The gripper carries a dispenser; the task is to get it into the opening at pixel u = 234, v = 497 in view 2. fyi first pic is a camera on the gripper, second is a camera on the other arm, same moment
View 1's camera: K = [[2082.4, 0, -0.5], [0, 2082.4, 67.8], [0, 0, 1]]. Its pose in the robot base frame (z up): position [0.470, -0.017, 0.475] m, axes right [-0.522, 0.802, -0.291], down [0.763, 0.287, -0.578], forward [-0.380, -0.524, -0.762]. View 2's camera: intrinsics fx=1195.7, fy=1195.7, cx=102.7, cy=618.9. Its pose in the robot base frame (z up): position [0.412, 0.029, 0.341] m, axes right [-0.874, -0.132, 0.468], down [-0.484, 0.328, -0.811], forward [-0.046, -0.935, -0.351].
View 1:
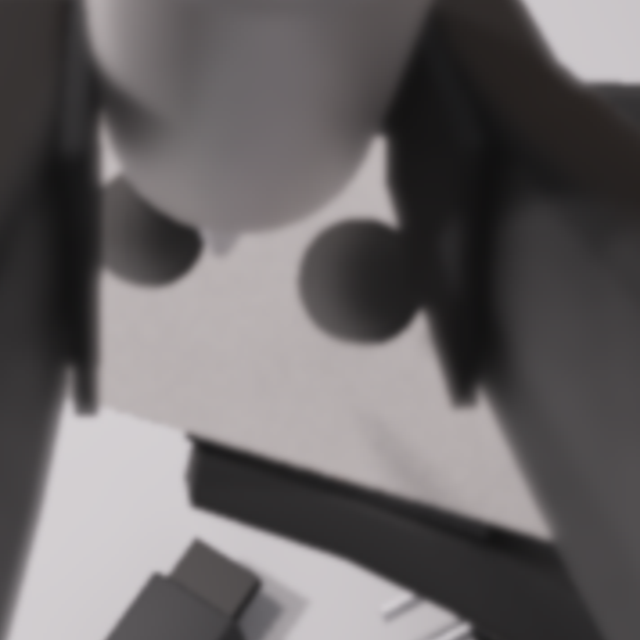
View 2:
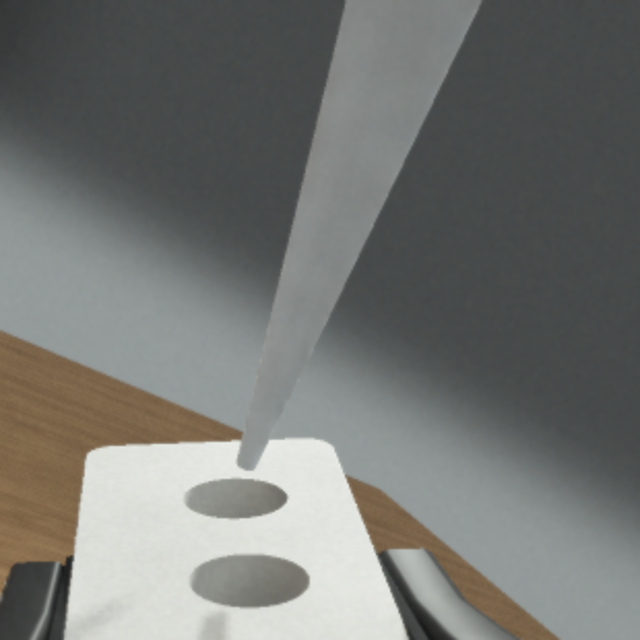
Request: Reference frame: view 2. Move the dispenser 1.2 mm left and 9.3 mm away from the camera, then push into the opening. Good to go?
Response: Not yet. Swing the dispenser's tail end 16° left and 13° away from the camera, pivoting on its leading end. Then make that move, and guide it straight in.

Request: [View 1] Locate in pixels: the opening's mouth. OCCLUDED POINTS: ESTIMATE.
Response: [148, 226]

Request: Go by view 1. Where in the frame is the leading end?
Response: [219, 245]

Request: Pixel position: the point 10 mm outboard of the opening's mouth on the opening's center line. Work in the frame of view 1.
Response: [113, 226]

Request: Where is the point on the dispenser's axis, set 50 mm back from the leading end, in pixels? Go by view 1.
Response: [238, 103]

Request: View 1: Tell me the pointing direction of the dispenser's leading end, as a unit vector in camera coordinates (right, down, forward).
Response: [0.08, 0.27, 0.96]

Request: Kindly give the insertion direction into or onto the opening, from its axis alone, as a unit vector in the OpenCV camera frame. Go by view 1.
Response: [0.38, 0.07, 0.92]

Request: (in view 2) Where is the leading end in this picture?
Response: [246, 464]

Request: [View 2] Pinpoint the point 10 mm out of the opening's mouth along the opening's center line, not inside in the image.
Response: [234, 413]

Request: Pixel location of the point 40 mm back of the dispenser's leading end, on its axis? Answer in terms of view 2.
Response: [386, 72]

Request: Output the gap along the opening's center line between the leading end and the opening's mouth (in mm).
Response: 7.6 mm

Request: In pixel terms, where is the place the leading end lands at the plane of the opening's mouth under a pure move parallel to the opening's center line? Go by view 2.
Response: [245, 531]

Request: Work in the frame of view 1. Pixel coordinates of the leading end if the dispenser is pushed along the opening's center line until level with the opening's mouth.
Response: [242, 245]

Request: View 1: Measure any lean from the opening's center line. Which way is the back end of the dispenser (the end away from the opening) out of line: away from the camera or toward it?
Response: Toward it

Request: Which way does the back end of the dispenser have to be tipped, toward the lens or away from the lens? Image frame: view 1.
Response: Away from the lens
